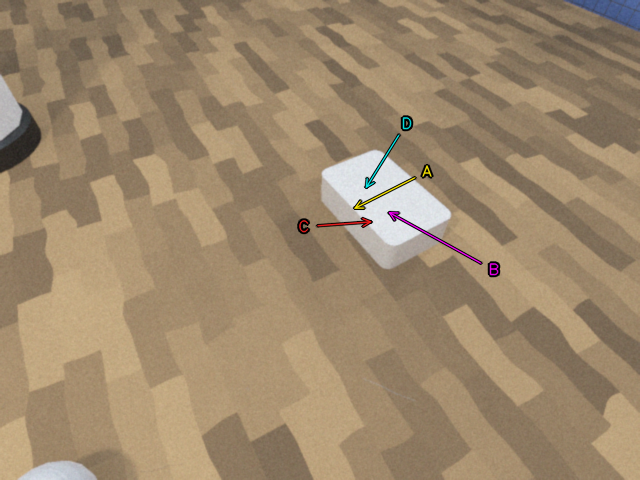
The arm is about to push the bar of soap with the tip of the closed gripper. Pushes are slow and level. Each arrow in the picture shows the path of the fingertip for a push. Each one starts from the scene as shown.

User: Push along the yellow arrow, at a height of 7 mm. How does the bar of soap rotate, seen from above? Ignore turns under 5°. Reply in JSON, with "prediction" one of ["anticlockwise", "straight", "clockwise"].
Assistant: {"prediction": "anticlockwise"}

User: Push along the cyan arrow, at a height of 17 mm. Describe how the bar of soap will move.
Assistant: It slides, and turns counterclockwise by about 30° (seen from above).
